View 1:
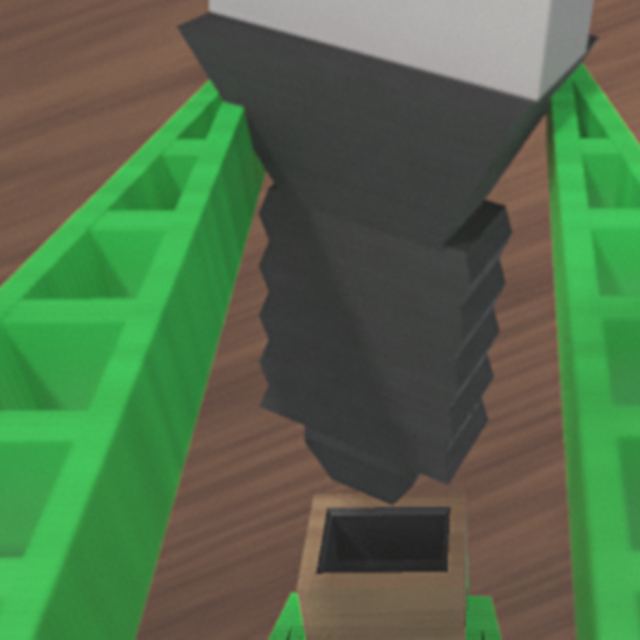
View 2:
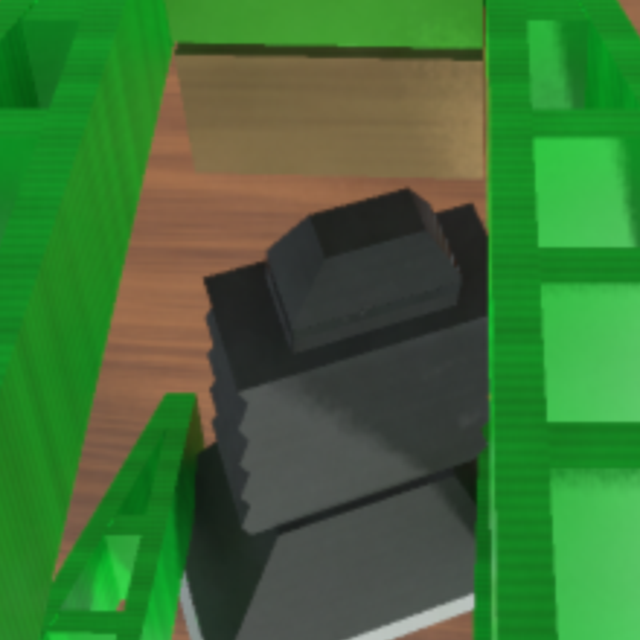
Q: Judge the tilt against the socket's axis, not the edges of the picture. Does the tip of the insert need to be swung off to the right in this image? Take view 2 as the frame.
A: No.
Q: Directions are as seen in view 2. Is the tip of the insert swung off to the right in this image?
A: Yes.
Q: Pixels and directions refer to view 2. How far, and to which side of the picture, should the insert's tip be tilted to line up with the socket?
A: 5° to the left
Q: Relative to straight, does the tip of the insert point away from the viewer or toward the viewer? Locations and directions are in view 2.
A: toward
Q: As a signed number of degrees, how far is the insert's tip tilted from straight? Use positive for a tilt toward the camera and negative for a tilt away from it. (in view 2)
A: +7°
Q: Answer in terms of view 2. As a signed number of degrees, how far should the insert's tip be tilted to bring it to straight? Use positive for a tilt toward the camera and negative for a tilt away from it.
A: -7°
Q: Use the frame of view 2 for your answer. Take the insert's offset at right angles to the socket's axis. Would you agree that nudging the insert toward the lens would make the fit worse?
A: Yes
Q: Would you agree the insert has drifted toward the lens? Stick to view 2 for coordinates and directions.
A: Yes
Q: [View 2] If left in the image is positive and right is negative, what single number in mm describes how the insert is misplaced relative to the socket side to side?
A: -0.8 mm
